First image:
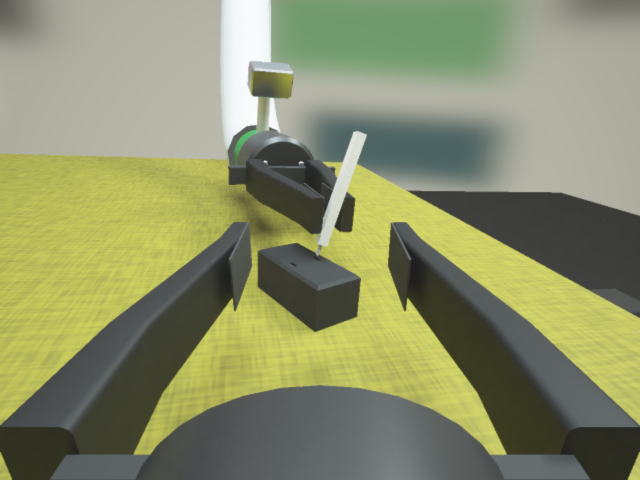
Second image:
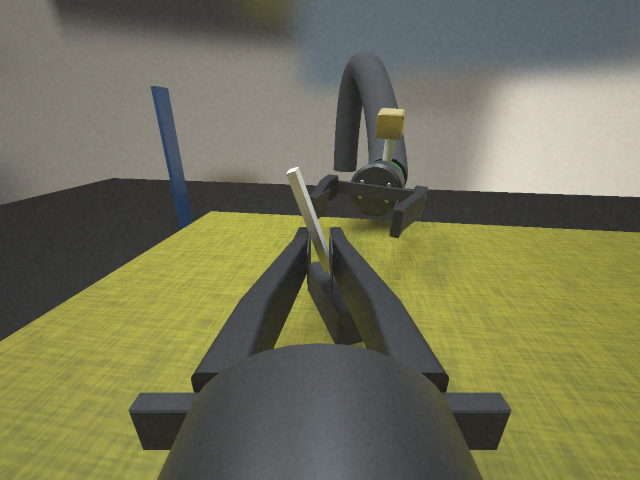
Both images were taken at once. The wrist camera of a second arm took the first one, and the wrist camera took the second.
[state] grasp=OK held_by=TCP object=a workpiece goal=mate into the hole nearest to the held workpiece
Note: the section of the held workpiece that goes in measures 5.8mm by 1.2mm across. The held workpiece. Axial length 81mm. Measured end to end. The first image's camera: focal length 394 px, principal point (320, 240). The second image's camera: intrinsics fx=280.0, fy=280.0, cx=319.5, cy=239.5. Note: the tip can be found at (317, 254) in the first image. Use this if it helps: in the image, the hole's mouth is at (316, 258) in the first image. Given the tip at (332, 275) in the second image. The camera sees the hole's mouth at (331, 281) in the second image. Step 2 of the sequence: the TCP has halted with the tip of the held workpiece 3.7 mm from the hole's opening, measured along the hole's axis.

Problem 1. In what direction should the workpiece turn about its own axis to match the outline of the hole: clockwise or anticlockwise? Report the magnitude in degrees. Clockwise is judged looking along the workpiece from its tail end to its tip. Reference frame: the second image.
Can't tell exactly from this view: probably between 11° anticlockwise and 66° anticlockwise. I'd look again from closer, or from another side.

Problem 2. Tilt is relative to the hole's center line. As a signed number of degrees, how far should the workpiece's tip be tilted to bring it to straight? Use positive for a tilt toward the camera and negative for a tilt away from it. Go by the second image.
+5°

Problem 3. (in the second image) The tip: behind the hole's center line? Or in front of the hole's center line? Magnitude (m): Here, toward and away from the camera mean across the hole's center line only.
0.0018 m behind

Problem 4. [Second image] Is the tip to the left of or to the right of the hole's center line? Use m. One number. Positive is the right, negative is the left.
0.0005

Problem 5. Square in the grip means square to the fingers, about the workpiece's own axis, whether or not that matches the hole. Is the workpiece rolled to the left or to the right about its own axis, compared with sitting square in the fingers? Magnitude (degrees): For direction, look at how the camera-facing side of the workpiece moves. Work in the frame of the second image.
Unclear from this view: probably between 22° left and 33° right. A closer look or another angle would help.

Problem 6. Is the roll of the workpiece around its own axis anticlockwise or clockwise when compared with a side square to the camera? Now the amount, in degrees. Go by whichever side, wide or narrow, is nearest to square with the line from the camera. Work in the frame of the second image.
Unclear from this view: somewhere between 27° clockwise and 27° anticlockwise. A closer look or another angle would help.

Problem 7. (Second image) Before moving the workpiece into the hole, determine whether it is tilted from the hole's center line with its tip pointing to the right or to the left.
right

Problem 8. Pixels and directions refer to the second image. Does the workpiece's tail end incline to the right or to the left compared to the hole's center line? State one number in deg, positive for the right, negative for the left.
-18

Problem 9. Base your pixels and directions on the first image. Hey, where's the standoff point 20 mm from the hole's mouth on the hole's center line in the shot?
(318, 229)

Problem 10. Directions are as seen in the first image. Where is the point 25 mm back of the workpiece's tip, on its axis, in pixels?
(330, 218)

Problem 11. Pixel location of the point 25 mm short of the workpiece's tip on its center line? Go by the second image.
(321, 247)

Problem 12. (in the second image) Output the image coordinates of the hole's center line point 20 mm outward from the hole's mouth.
(331, 257)

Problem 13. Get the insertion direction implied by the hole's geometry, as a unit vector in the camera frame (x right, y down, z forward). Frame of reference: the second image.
[-0.01, 0.92, 0.40]

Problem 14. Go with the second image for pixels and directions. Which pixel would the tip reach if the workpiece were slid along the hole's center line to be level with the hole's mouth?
(331, 280)

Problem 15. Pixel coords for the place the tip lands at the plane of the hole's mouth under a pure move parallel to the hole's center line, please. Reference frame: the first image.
(316, 260)

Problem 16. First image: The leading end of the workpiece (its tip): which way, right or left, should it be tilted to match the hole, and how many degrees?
Right, 16°
